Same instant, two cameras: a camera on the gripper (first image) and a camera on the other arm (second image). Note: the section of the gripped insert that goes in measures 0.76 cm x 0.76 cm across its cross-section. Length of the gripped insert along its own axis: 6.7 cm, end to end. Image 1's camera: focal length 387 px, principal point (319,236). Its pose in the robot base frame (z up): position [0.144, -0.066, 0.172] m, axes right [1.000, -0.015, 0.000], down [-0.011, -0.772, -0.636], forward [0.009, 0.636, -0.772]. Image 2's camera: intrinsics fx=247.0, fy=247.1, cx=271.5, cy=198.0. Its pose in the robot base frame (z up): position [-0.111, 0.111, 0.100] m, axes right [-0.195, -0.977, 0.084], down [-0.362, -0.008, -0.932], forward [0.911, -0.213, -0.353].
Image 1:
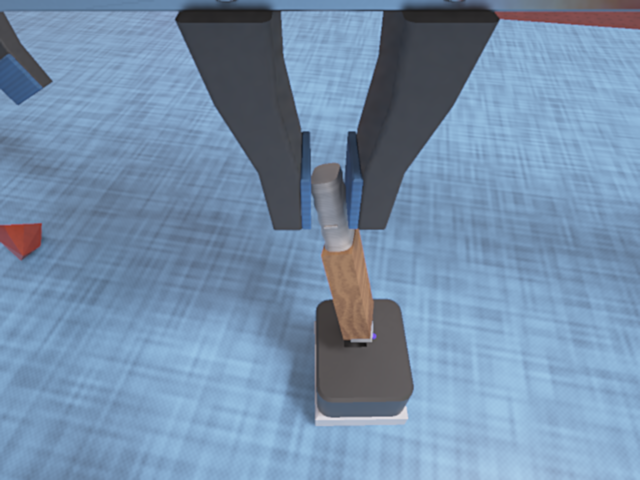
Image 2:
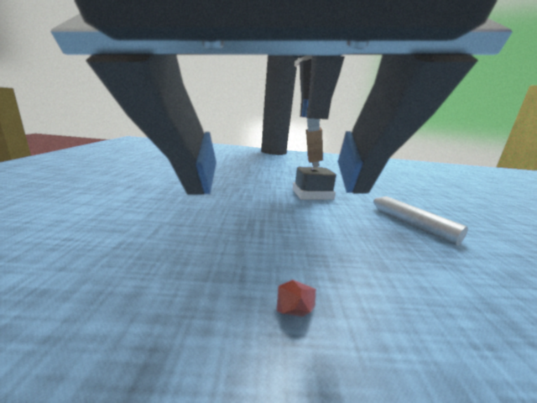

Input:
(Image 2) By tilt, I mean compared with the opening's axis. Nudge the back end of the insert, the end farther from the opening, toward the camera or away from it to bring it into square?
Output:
Away from it
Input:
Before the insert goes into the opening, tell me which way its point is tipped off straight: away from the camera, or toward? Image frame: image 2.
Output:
Away
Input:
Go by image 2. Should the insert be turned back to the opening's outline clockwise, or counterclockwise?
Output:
counterclockwise
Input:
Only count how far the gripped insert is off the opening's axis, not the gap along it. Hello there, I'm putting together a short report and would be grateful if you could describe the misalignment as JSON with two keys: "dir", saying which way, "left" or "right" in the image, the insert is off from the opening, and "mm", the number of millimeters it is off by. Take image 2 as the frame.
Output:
{"dir": "right", "mm": 0.7}
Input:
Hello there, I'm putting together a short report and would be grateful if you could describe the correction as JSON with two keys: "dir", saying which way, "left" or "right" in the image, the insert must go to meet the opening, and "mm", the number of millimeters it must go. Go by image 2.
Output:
{"dir": "left", "mm": 0.7}
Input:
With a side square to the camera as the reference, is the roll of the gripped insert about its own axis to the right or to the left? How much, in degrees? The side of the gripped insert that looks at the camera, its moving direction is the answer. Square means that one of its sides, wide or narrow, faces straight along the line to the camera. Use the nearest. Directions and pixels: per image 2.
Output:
Unclear from this view: probably between 47° left and 24° right. A closer look or another angle would help.
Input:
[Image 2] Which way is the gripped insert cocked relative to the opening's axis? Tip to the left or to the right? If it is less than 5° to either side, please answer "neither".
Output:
Right
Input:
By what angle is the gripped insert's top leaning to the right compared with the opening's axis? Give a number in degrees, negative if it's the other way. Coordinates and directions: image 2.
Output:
-10
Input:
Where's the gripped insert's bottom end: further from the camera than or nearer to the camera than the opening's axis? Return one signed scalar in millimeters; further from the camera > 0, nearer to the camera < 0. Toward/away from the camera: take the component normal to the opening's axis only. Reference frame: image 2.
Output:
2.8
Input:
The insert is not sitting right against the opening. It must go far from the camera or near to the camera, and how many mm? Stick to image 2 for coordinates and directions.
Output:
Near to the camera, by 2.8 mm.
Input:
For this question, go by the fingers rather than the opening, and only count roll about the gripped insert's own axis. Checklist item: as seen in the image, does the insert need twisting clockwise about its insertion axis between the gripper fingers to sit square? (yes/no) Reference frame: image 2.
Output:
No
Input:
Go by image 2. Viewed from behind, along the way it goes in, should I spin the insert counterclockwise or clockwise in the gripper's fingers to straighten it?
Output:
counterclockwise
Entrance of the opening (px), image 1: (354,336)
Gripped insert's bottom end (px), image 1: (362,334)
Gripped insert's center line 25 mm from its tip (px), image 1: (350,284)
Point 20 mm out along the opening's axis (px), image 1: (358,311)
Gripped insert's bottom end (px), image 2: (315,165)
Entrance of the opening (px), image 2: (314,170)
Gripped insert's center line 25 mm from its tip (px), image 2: (314,146)
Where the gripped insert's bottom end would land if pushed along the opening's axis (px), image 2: (315,170)
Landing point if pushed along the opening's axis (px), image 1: (361,340)
